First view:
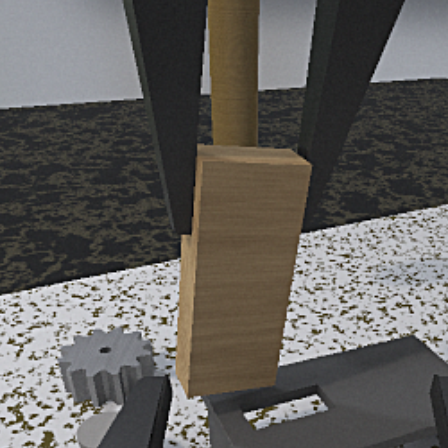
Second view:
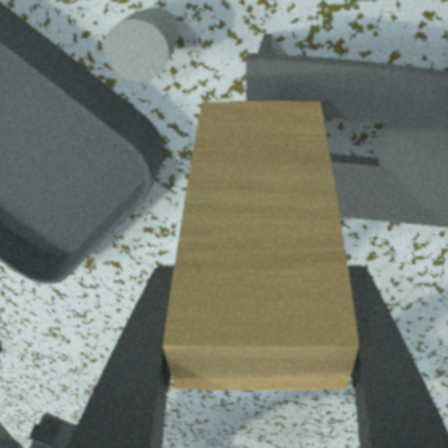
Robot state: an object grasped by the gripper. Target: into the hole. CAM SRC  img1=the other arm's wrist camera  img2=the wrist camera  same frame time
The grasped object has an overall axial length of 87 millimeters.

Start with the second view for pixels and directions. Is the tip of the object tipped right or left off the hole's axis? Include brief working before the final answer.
Tip at (260, 124)
50 mm back along its center line: (260, 236)
If it were straight, that would be at (235, 227)
The difference has a component of 25.6 px right
At about 4.19 px/mm, that's 25.6 / 4.19 = 6.1 mm
Its back end leans asin(6.1 / 50) = 7° that way, so its tip points left
Answer: left
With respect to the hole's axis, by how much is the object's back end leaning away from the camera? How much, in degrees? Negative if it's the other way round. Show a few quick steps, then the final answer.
If it were straight, the object would be seen about 30° from end-on
It's seen about 32° from end-on
Its back end leans 32 - 30 = 2° away from the camera, so its tip points toward the camera
Answer: +2
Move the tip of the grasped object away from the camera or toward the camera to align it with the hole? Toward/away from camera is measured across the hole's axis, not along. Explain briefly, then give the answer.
The second view: tip at (260, 124), hole at (329, 140)
The first view: tip at (225, 378), hole at (287, 405)
Let g be the gap along the axis, d the offset away from the second view's camera, and s the offset to the right in the second view
s ≈ -22.9 mm
In the second view it looks -4.6 mm out along the axis: 0.51 g + 0.85 d + 0.11 s = -4.6
In the first view it looks 10.1 mm out along the axis: 0.79 g - 0.58 d + 0.23 s = 10.1
Solving: g = 12.3 mm, d = -9.8 mm
Answer: away
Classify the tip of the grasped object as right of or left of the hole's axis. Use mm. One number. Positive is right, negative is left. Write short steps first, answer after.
Tip at (260, 124), hole at (329, 140)
Gap along the axis ≈ 12.2 mm
Pushed straight in, it lands at (265, 106)
Its miss has a component of 68.2 px left
Scale that way ≈ 2.99 px/mm
Offset = 68.2 / 2.99 = 22.8 mm
Answer: -22.8
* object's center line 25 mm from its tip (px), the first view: (231, 324)
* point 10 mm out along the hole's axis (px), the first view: (287, 386)
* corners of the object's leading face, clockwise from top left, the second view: (201, 101), (320, 101), (316, 146), (205, 146)
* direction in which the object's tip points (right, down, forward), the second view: [0.00, -0.75, 0.67]
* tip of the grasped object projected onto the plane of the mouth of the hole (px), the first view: (226, 403)
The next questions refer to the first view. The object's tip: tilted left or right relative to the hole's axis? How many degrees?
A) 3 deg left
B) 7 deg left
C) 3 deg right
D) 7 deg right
B
